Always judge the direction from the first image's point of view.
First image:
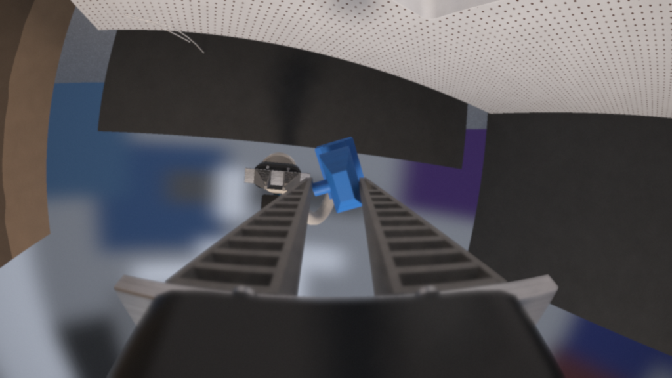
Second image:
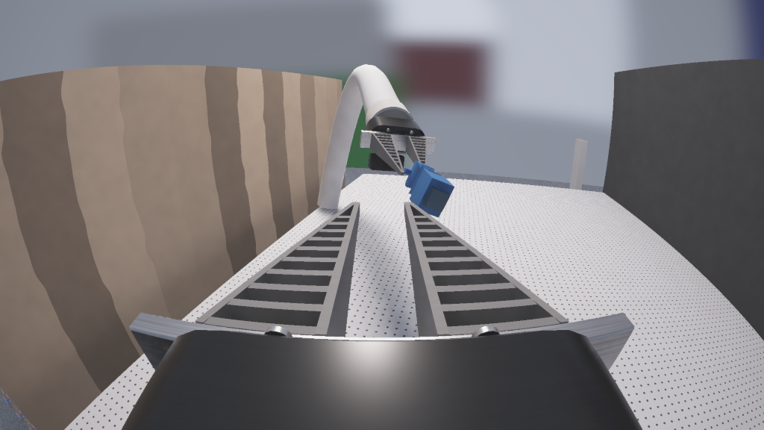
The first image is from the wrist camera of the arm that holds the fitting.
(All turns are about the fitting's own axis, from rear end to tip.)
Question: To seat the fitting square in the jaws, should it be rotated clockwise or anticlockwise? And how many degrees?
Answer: clockwise, 16°
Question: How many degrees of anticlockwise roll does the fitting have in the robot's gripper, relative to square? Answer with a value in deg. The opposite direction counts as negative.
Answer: 16
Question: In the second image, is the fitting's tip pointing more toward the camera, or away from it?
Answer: toward
